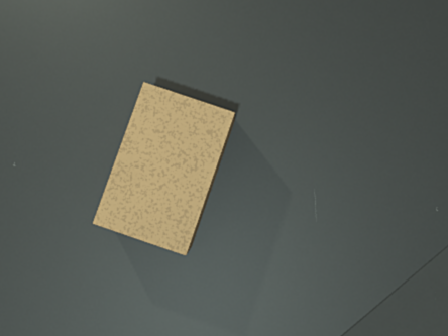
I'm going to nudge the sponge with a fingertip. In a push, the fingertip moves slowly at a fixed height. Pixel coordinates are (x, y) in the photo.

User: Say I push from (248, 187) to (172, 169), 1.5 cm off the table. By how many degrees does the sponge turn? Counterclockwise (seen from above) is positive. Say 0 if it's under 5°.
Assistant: 0
